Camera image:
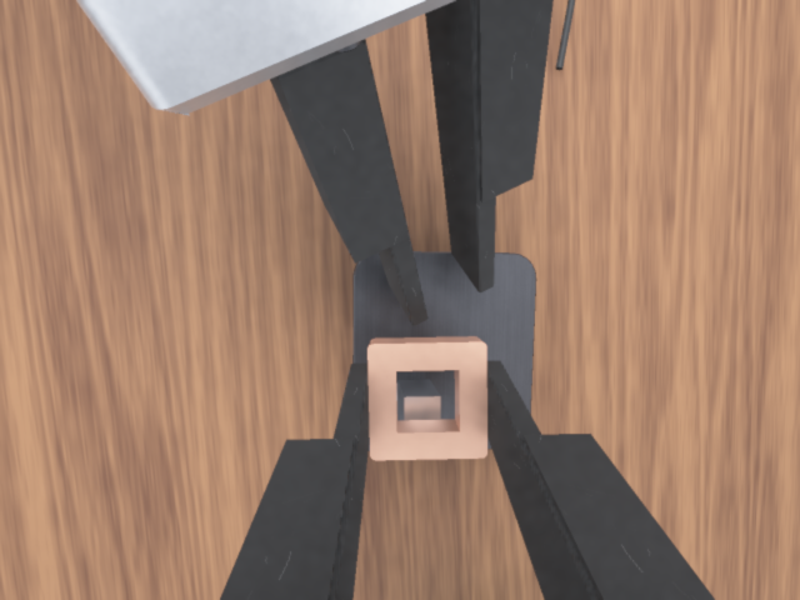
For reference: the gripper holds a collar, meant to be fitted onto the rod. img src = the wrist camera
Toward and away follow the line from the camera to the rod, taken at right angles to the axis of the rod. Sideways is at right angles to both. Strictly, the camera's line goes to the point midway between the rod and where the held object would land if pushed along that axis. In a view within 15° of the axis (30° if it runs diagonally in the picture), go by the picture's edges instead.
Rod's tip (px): (422,414)
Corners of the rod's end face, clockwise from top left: (404,397), (440,396), (440,431), (404,432)
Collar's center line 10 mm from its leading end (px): (427,399)
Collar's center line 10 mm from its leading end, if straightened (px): (430,400)
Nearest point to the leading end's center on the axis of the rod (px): (425,420)
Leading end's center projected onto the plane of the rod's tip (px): (423,386)
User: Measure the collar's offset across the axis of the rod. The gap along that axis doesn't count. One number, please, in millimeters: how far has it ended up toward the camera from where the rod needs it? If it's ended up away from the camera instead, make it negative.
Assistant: +9.6 mm
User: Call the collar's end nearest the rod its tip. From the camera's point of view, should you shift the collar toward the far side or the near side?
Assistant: The far side
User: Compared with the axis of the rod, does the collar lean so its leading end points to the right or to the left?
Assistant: Right
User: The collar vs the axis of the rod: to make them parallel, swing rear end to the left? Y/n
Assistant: No
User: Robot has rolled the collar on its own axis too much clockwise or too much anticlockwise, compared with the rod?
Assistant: anticlockwise
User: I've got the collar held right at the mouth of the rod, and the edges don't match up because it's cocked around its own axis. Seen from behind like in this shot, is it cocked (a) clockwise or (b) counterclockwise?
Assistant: b
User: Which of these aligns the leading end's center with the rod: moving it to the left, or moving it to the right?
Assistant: Left
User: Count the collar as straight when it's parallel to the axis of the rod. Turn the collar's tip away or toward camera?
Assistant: toward
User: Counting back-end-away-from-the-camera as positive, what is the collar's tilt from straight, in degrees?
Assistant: -4 degrees
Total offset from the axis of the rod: 10.8 mm
